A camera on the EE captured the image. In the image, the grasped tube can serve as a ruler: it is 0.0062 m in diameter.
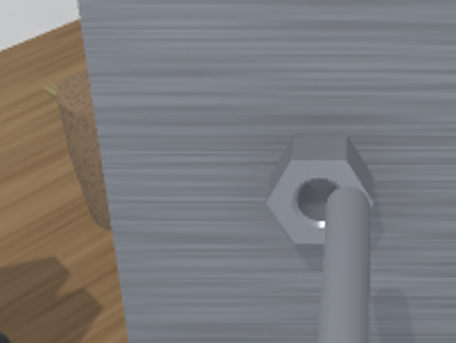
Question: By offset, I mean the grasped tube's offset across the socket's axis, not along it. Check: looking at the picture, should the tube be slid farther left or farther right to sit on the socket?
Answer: Farther left

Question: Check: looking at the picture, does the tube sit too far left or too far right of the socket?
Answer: Too far right

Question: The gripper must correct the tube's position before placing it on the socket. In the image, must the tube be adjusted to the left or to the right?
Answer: To the left

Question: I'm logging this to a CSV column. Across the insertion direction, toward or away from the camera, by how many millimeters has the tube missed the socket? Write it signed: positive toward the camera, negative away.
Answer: 11.1
